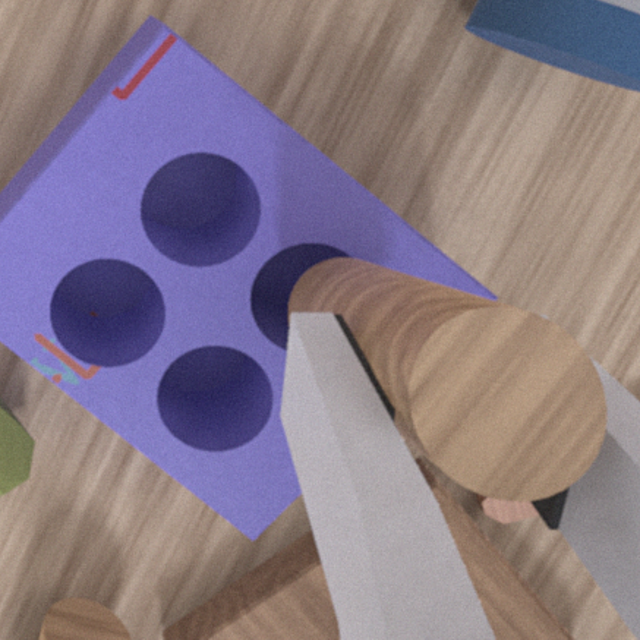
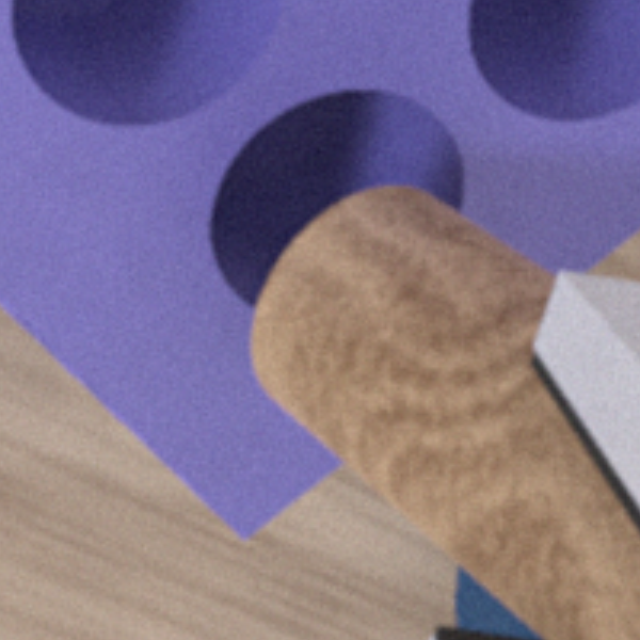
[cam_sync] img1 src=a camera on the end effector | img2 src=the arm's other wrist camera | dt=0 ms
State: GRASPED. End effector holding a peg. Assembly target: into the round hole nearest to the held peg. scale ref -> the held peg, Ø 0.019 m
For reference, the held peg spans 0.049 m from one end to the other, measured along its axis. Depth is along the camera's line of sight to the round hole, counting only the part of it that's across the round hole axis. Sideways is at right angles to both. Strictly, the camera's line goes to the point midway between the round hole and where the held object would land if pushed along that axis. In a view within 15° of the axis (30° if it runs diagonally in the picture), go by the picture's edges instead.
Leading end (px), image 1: (347, 316)
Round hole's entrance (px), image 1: (310, 299)
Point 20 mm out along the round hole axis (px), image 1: (352, 358)
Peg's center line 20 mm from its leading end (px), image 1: (395, 342)
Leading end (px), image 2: (356, 301)
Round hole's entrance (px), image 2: (338, 209)
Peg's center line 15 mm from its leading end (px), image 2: (516, 422)
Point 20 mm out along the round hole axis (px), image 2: (477, 366)
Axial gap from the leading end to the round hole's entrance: 5.9 mm
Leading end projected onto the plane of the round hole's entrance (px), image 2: (320, 257)
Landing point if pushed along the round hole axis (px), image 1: (335, 301)
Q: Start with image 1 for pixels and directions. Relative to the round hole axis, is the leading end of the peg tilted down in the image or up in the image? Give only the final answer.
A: Down
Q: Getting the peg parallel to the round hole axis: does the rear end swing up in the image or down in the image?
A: Down
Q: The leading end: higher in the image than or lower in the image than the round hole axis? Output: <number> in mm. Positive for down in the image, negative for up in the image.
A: 0.2
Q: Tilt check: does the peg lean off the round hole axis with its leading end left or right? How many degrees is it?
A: Right, 2°
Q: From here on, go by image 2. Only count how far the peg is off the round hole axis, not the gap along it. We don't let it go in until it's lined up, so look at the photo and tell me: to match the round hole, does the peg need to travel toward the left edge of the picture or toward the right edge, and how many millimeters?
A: Toward the right edge, 3.4 mm
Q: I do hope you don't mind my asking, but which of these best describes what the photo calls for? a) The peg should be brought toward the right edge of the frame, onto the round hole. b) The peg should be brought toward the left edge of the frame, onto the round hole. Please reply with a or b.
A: a
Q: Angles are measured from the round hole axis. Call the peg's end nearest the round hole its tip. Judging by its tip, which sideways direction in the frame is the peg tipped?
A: Left
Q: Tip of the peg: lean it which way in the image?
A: Right
